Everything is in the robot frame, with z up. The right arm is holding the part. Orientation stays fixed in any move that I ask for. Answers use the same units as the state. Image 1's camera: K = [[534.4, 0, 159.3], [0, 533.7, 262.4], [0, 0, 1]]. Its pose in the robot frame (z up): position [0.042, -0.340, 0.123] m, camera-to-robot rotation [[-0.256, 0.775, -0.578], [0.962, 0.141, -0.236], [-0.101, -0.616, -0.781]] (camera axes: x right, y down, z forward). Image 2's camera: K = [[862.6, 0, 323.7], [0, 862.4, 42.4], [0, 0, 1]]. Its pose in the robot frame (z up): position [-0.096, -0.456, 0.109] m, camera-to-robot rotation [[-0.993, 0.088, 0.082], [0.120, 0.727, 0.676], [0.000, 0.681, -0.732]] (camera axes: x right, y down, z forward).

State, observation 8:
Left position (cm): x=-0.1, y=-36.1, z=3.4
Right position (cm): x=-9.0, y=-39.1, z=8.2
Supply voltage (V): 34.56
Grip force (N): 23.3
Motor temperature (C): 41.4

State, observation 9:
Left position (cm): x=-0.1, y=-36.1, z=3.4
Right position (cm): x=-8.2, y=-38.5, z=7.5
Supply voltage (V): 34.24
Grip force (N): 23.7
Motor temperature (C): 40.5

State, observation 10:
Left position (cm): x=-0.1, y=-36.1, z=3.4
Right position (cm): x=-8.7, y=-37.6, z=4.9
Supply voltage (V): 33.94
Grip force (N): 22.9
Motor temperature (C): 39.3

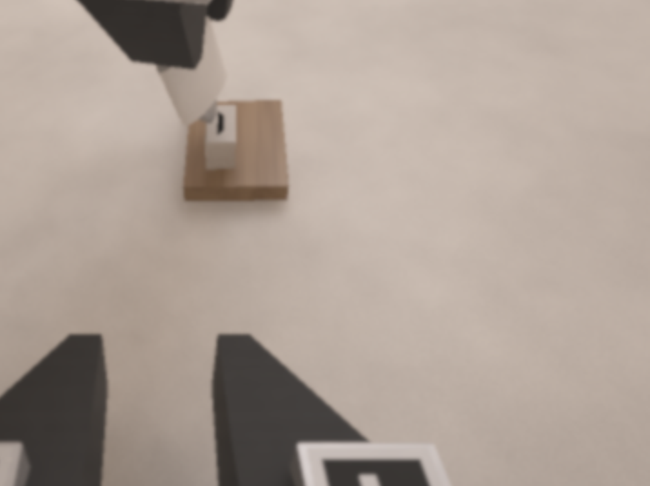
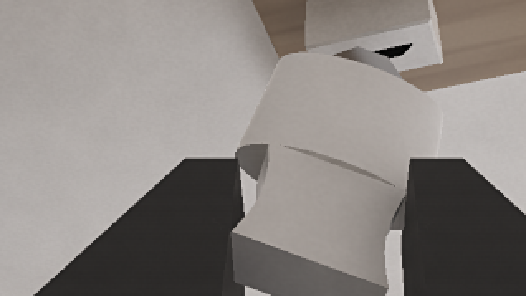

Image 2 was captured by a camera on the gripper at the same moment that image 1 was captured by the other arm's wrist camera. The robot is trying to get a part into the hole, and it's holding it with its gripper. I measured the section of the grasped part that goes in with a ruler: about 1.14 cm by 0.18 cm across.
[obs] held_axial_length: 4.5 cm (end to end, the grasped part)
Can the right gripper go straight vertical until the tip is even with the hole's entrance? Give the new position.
x=-8.7, y=-37.6, z=4.7
